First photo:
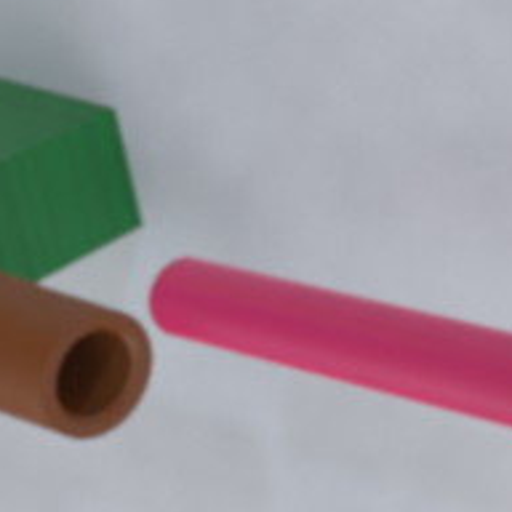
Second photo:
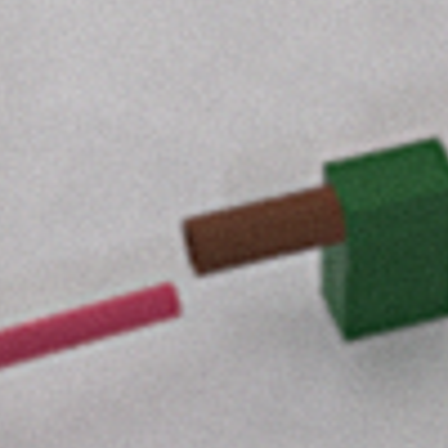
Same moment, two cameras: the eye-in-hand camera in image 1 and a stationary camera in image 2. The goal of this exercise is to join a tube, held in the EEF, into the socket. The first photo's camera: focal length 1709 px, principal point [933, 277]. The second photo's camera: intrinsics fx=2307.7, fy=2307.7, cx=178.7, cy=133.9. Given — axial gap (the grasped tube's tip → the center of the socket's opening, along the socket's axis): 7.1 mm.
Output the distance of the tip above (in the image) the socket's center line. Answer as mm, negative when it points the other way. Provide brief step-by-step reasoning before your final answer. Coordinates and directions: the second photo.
Tip at [174, 299], socket at [190, 248]
Gap along the axis ≈ 7.1 mm
Pushed straight in, it lands at [201, 293]
Its miss has a component of 45.9 px toward the bottom of the picture
Scale that way ≈ 3.93 px/mm
Offset = 45.9 / 3.93 = 11.7 mm
Answer: -11.7

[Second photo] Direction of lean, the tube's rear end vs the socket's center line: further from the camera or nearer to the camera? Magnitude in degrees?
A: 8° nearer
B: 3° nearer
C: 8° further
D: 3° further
A
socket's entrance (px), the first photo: [98, 375]
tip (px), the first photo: [184, 296]
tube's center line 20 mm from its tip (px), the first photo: [301, 326]
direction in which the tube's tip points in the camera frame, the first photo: [-0.86, -0.16, 0.48]
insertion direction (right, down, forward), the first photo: [-0.91, -0.23, 0.35]
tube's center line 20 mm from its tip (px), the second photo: [101, 320]
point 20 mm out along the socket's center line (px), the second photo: [115, 266]
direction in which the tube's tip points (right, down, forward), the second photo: [0.91, -0.24, 0.33]
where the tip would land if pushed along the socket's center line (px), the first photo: [139, 282]

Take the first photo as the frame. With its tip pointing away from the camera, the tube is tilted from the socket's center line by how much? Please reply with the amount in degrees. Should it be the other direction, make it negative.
8

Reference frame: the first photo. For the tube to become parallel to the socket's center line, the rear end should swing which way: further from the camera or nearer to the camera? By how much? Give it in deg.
8° further
